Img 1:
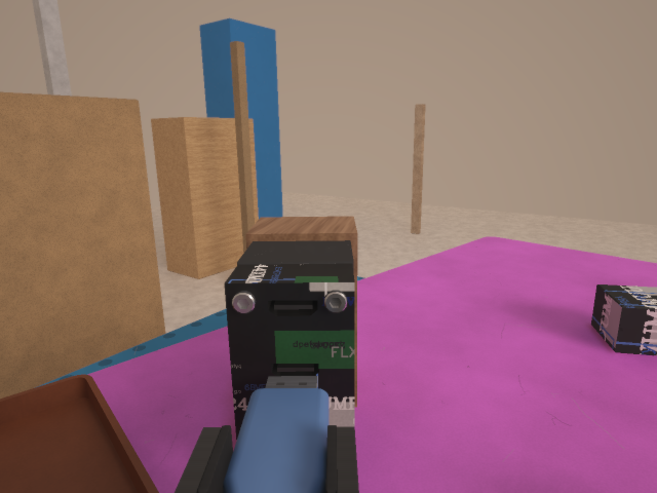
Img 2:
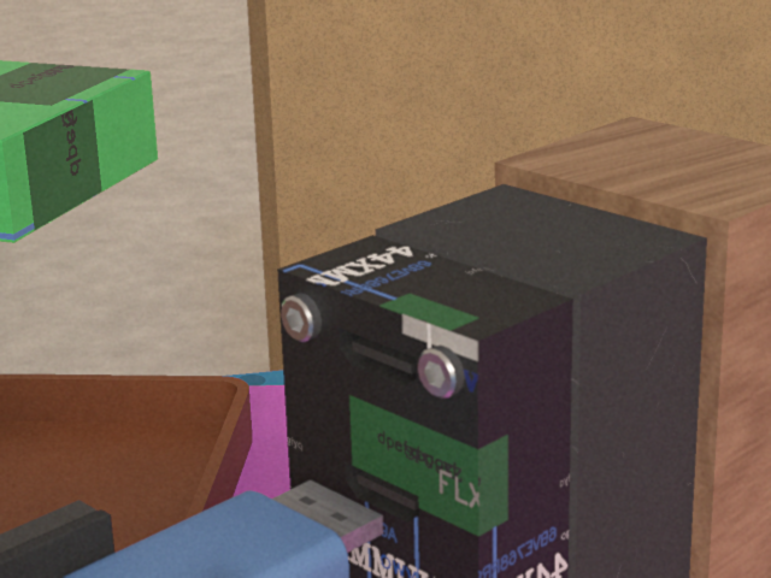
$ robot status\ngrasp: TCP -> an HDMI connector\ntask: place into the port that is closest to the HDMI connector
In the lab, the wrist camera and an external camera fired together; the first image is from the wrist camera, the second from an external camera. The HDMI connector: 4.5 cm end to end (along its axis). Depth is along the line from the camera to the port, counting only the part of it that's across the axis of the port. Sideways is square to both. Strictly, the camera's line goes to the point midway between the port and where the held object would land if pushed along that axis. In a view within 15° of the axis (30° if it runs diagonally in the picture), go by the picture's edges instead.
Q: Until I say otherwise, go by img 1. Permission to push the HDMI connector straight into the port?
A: Yes. It's lined up and straight, so guide it straight in.
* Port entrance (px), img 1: (295,370)
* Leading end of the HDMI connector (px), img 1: (293,382)
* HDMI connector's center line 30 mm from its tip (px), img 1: (280,457)
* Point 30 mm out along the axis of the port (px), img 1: (284,438)
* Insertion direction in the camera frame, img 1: [0.01, -0.25, 0.97]
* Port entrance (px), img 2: (381,494)
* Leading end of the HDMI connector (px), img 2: (347,511)
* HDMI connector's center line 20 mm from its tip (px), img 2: (231,570)
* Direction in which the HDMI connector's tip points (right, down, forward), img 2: [0.71, -0.28, 0.64]
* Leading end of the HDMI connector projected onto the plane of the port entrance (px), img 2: (381,494)
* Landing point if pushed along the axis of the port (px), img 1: (295,370)
